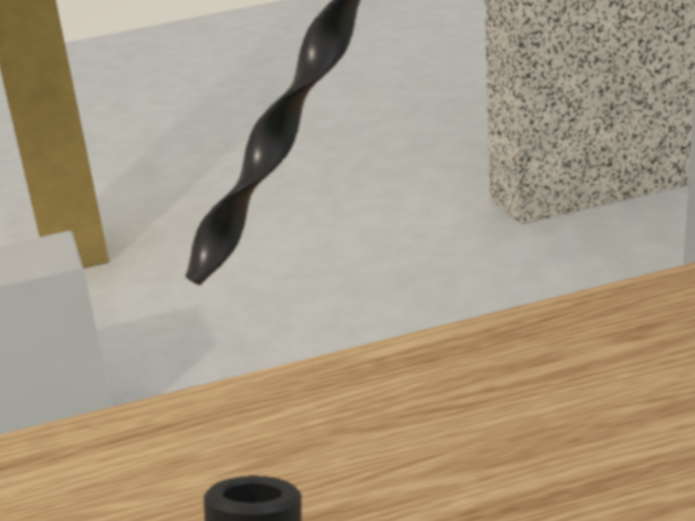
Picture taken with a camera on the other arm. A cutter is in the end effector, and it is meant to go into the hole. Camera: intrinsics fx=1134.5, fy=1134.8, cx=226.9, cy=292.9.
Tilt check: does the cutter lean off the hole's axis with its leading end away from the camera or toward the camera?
toward
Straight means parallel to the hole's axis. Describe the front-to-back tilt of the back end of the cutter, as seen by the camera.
Leaning away from the camera
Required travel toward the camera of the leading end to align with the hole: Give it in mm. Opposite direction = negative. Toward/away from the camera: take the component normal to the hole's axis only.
+2.1
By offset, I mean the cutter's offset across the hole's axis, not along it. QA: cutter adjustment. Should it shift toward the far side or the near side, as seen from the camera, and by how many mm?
Near side, 2.1 mm
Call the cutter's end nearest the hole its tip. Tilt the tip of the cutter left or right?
Right
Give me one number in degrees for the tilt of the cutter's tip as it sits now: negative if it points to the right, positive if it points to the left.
+30.5°
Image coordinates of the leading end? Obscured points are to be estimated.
(193, 280)
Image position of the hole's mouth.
(252, 490)
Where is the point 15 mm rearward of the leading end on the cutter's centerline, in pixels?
(287, 110)
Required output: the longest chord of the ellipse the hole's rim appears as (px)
59
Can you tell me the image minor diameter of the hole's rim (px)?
21
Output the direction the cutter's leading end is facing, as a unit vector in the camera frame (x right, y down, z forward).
[-0.49, 0.87, 0.10]
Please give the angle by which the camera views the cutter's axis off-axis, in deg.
83.8
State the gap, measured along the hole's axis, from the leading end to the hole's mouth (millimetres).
16.6
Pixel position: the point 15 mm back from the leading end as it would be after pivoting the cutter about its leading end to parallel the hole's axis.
(187, 85)
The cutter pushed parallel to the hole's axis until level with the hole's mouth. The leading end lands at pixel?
(198, 482)
